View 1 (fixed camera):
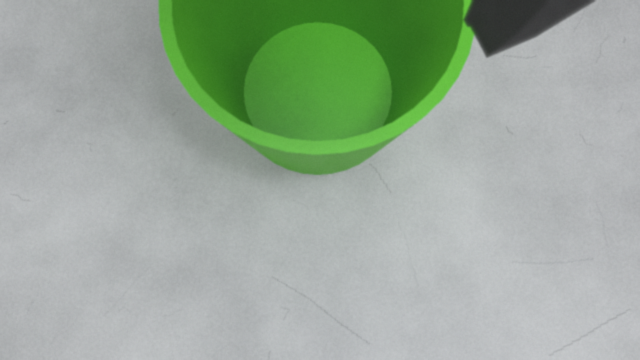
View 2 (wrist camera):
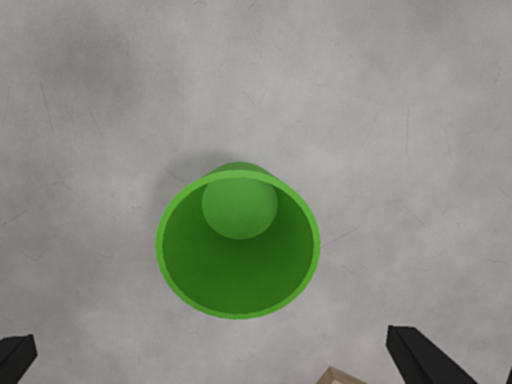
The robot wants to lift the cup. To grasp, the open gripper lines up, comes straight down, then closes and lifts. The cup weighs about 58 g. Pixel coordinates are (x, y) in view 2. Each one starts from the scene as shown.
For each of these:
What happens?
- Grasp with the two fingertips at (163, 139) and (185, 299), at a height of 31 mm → It slips out as the fingers close.
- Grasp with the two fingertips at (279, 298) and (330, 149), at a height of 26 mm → It slips out as the fingers close.
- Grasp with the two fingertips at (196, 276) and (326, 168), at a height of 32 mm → It's held firmly, and lifts cleanly.
